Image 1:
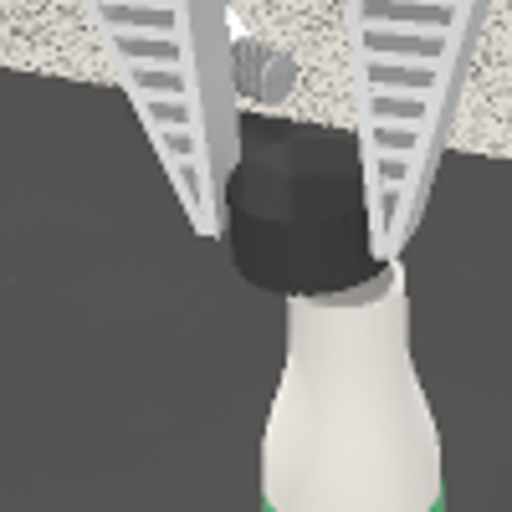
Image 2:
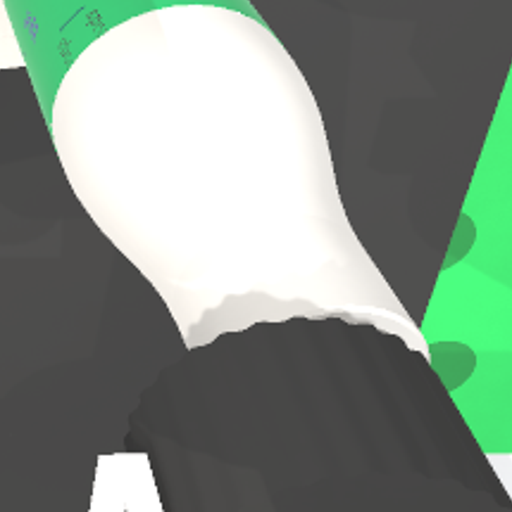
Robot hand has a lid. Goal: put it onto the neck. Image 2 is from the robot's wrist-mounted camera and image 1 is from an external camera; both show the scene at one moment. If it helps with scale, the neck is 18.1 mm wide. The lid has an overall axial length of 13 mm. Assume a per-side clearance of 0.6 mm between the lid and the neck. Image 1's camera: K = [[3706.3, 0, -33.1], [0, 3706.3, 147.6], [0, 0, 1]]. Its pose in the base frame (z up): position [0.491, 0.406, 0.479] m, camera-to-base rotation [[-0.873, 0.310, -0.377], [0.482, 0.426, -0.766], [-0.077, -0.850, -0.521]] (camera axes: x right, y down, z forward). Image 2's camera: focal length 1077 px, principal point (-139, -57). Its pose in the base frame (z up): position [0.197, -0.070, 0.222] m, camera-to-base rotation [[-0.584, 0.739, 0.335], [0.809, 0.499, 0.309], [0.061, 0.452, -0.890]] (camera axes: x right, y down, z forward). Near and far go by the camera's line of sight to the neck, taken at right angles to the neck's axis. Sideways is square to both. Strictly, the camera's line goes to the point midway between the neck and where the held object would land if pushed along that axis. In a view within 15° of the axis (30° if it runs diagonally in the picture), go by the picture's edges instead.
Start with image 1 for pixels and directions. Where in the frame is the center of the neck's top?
(346, 276)
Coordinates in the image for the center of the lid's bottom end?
(314, 251)
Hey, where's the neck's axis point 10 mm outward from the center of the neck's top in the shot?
(344, 221)
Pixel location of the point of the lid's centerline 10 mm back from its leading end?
(308, 196)
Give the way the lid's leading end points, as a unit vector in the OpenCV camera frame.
[0.13, 0.86, 0.50]
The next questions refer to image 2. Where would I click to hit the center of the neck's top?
(323, 388)
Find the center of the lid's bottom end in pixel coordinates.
(282, 431)
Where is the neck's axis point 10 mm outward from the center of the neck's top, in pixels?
(383, 498)
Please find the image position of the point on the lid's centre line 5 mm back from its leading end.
(305, 487)
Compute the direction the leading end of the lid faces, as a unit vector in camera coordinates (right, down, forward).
[0.00, -0.45, 0.89]
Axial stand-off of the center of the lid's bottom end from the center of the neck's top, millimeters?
3.6 mm
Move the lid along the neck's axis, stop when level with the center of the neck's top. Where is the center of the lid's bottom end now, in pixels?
(264, 393)
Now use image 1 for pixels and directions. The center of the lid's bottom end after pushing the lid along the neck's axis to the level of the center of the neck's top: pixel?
(315, 271)
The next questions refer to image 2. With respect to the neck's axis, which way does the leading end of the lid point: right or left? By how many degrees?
3.1° right
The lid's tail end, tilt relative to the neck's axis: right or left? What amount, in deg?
3.1° left
